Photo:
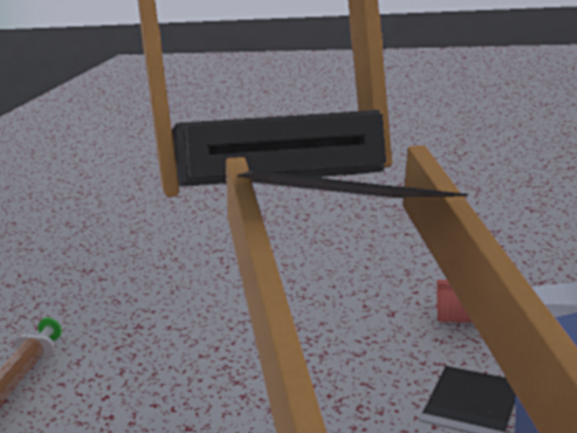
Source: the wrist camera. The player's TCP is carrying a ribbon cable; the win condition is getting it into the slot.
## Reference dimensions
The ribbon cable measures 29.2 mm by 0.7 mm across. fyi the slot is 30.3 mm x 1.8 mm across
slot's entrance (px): (287, 145)
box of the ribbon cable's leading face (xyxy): [229, 177, 385, 198]
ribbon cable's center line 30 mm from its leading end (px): (346, 184)
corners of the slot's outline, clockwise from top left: (208, 145), (364, 135), (365, 144), (209, 154)
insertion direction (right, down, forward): [-0.06, 0.03, 1.00]
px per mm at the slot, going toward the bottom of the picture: 5.2
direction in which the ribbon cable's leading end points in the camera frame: [-0.02, 0.03, 1.00]
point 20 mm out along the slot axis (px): (311, 136)
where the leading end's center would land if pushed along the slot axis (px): (294, 188)
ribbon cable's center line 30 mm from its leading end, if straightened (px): (354, 183)
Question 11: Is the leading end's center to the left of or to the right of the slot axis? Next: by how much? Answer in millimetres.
right, 1.4 mm
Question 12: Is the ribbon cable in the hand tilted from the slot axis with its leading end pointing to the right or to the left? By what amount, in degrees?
right, 2 deg
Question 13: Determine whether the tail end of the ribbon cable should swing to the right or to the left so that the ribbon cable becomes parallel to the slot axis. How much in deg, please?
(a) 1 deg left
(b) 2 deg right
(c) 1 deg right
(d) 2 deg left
b
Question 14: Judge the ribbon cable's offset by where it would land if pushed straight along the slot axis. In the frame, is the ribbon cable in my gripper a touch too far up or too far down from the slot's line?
down
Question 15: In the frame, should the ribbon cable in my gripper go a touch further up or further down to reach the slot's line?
up
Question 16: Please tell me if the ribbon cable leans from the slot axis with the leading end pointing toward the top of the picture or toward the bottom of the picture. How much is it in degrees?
0 deg
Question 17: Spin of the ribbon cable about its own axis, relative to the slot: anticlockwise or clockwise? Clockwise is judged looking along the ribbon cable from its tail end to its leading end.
clockwise
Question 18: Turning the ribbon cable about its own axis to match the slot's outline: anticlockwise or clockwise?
anticlockwise
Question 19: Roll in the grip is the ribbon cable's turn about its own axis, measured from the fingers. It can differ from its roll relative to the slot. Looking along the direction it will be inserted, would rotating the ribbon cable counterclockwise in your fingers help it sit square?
Yes
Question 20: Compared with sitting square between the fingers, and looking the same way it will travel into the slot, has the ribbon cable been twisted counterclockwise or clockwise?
clockwise
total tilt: 2 deg
